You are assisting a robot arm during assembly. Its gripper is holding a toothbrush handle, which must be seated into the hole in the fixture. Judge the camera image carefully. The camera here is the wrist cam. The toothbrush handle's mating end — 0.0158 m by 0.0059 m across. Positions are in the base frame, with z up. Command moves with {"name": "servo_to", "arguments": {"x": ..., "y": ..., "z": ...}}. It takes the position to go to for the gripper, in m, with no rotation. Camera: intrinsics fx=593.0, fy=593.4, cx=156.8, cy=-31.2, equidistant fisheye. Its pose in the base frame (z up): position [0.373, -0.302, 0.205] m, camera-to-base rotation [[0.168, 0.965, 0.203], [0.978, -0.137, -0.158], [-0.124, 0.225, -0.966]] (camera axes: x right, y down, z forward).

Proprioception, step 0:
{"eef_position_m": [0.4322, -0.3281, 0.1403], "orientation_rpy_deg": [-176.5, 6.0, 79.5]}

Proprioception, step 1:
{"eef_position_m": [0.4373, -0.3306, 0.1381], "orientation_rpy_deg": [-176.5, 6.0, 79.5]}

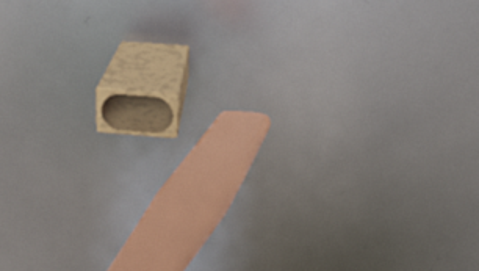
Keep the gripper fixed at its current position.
{"name": "servo_to", "arguments": {"x": 0.4373, "y": -0.3306, "z": 0.1381}}

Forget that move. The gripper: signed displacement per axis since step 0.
[0.0051, -0.0025, -0.0022]
